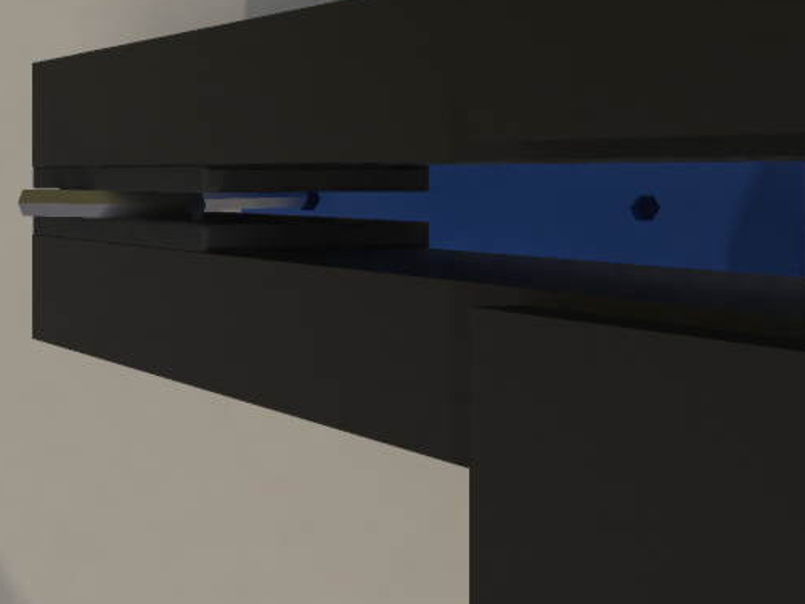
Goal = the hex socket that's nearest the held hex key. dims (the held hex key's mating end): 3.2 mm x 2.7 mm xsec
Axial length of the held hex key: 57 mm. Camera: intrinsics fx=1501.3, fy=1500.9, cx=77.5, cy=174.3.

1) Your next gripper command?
Tilt the held hex key's rear end 5 deg up in the image, pivoting on its tip. Then slide it straight in.
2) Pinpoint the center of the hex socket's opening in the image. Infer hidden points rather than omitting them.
[308, 198]
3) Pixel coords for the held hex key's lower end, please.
[298, 196]
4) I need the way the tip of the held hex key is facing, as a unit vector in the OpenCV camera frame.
[0.60, 0.00, 0.80]
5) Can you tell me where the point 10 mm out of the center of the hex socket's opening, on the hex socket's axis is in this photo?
[273, 192]
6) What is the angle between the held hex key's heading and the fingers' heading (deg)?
59 deg
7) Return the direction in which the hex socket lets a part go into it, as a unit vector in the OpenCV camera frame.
[0.57, 0.09, 0.82]
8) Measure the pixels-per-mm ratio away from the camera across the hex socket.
6.7
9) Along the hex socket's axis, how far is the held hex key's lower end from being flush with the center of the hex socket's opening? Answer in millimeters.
2.9 mm
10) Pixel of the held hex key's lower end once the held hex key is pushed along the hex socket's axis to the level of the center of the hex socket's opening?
[308, 198]
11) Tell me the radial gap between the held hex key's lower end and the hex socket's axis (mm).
0.1 mm
